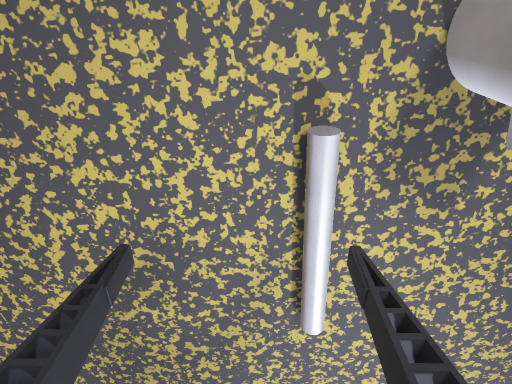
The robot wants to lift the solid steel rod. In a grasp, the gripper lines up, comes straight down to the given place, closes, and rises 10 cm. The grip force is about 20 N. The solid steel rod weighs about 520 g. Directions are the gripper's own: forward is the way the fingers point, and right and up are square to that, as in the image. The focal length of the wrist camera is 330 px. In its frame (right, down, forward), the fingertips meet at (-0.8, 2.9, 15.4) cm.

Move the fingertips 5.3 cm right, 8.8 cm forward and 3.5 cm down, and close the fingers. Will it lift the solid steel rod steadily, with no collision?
Yes
